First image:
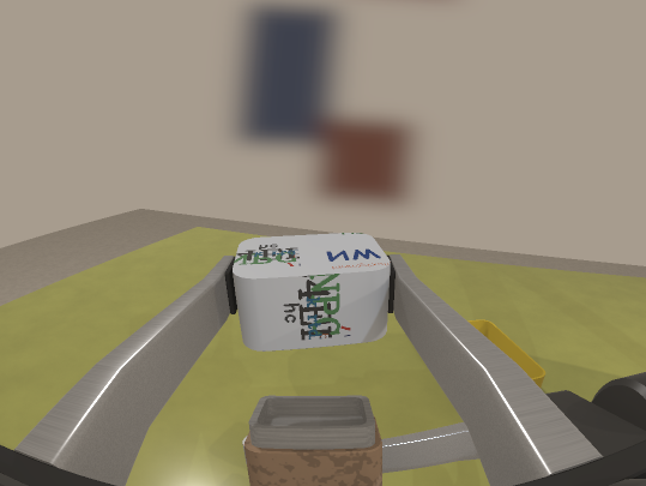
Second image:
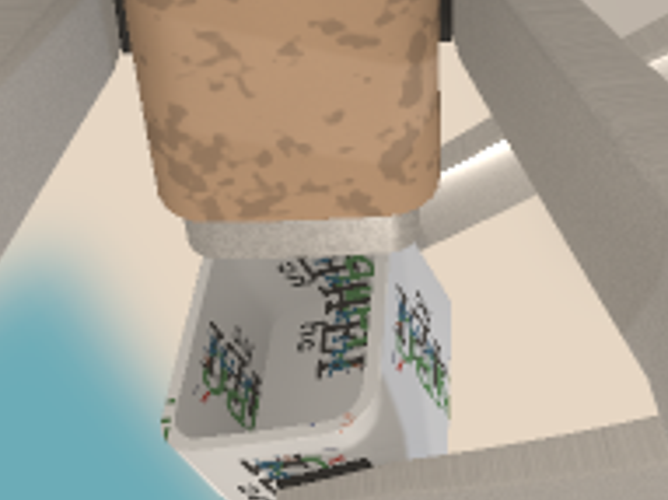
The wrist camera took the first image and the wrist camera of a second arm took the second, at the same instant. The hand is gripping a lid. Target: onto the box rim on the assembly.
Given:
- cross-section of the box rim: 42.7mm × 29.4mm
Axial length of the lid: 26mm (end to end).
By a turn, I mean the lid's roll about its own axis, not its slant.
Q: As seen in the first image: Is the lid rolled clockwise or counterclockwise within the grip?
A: Counterclockwise
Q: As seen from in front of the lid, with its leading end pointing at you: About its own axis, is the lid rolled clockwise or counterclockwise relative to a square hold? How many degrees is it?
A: Clockwise, 8°
